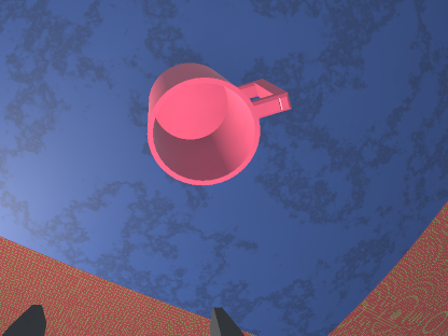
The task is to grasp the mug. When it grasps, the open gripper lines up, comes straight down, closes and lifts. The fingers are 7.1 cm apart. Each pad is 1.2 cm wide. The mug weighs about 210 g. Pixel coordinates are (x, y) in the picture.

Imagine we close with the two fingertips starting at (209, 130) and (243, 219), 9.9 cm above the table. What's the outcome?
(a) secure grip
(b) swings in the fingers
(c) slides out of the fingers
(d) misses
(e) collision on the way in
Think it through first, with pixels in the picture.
Way in: clear.
Between the pads: nothing. They close 0.2 cm short of it.
Answer: d
